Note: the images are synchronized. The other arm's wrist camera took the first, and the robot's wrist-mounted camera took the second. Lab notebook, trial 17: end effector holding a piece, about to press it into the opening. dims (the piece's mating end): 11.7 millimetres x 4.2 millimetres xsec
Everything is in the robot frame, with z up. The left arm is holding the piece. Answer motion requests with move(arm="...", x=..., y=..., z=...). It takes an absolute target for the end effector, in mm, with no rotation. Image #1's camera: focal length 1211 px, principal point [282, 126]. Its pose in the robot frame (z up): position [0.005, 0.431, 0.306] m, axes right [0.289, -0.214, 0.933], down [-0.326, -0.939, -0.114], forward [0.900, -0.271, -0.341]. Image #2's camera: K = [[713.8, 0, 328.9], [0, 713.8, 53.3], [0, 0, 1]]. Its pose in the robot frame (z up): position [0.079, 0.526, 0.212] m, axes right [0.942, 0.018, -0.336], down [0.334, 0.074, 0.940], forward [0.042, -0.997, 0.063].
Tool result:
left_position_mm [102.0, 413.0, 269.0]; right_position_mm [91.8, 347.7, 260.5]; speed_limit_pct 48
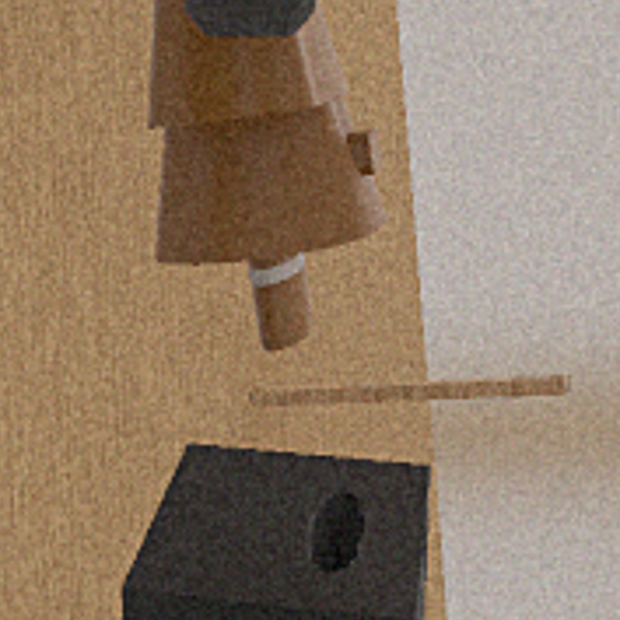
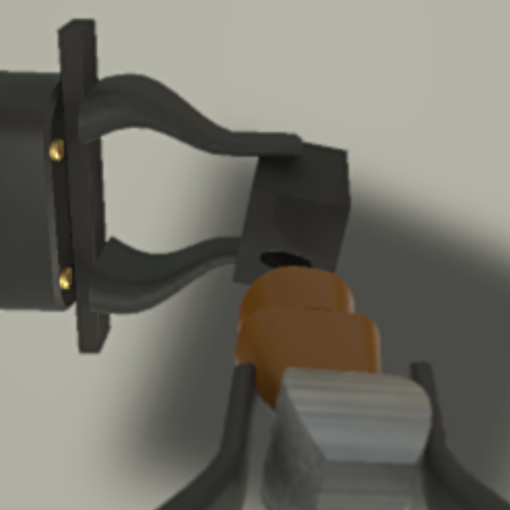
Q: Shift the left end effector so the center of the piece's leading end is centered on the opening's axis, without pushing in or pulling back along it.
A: move(arm="left", x=101.8, y=412.1, z=273.6)
